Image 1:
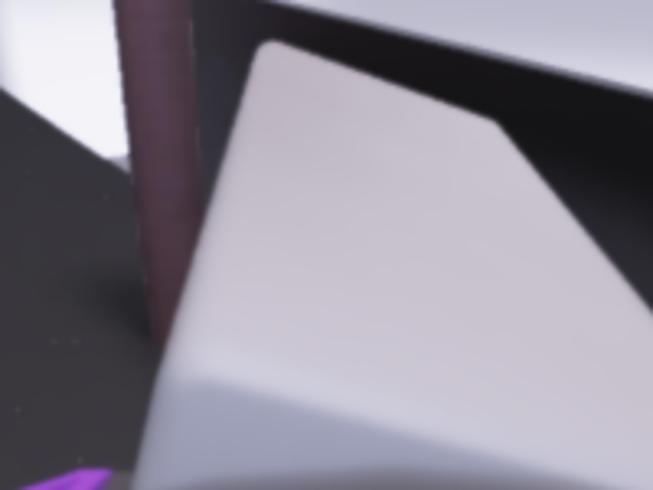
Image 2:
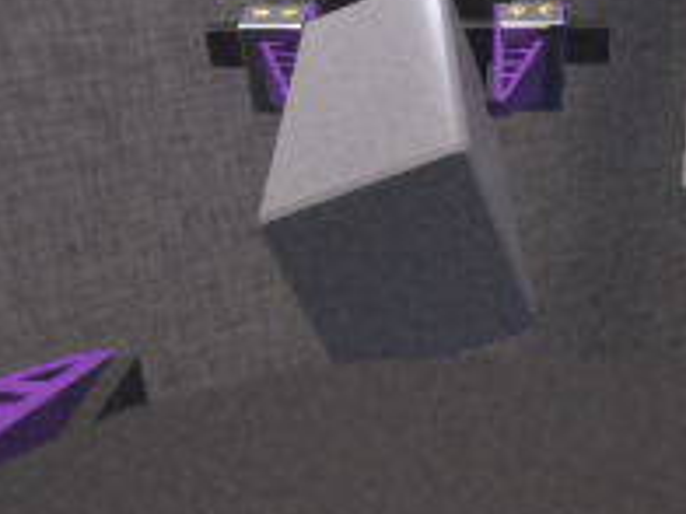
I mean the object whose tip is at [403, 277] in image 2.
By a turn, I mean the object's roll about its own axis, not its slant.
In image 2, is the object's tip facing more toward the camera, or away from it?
toward
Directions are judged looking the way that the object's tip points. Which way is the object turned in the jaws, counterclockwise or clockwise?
clockwise
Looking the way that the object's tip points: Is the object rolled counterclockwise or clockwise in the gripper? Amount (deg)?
clockwise, 18.9°
